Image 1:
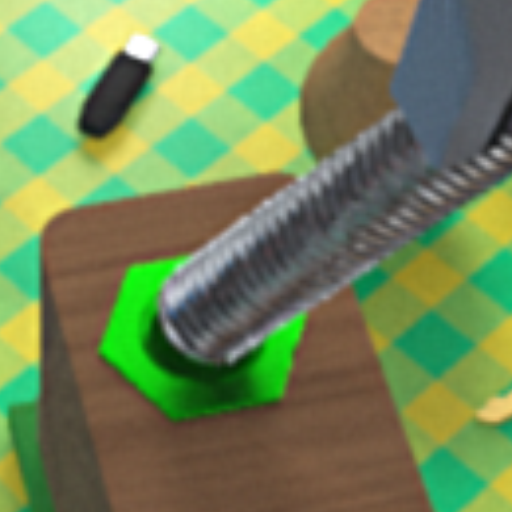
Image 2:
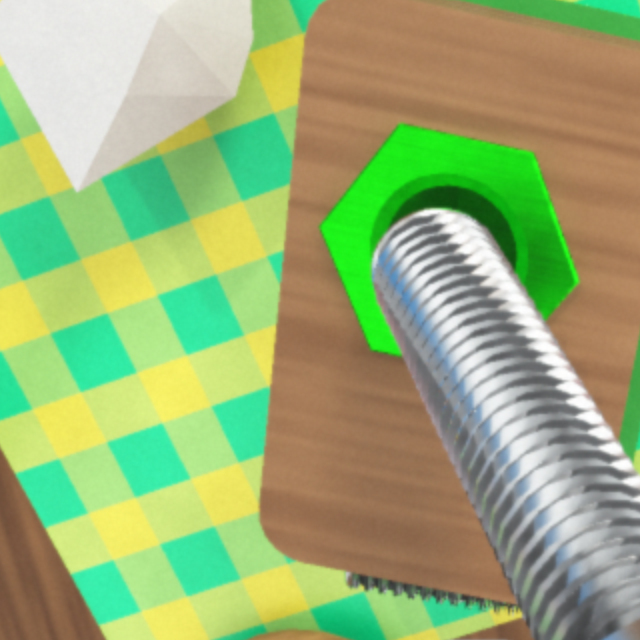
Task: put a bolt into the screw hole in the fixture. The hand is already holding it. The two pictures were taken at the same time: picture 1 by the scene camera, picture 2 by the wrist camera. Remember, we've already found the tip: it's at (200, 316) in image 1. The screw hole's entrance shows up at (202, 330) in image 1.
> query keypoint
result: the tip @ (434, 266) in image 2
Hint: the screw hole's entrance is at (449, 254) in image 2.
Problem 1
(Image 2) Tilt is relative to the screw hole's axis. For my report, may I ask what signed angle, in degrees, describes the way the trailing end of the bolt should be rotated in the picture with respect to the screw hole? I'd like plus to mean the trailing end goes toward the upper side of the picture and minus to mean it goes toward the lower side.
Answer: +19°
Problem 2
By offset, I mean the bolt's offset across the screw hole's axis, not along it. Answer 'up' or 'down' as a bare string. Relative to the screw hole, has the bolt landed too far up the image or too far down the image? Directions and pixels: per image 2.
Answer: down
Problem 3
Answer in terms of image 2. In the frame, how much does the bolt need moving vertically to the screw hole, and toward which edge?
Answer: 1 mm, toward the top edge
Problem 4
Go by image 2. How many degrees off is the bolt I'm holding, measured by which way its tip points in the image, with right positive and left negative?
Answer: -23°
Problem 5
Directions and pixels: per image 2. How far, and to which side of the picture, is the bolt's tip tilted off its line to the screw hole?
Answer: 23° to the left
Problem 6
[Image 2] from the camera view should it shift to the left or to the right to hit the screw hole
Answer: to the right
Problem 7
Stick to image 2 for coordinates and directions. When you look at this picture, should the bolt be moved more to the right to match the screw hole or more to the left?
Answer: right
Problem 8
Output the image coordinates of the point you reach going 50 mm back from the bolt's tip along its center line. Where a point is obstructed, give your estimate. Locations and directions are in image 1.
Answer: (361, 204)
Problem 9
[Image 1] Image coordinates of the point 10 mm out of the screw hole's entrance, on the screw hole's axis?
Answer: (205, 301)
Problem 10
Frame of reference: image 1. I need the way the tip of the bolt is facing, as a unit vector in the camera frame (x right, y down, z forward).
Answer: [-0.47, 0.36, 0.80]
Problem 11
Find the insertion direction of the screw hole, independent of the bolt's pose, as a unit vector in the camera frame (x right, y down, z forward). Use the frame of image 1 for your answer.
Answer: [0.01, 0.55, 0.84]
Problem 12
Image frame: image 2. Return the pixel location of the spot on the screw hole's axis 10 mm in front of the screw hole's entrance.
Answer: (437, 265)
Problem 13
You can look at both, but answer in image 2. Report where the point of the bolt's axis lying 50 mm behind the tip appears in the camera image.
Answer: (534, 452)
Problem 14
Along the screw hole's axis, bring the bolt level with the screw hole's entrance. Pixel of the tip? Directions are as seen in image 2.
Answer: (441, 259)
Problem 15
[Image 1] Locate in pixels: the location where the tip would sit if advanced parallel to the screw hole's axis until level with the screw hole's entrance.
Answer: (198, 335)
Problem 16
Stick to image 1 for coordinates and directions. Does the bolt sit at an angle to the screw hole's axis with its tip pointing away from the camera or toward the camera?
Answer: away
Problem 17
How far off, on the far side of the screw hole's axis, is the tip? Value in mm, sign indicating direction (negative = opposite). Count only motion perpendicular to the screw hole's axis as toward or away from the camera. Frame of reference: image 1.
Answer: -1
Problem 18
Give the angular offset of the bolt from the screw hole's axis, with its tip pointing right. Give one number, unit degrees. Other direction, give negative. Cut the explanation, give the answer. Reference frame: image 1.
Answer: -30
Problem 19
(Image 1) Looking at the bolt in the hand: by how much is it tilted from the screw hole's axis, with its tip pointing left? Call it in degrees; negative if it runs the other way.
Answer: 30
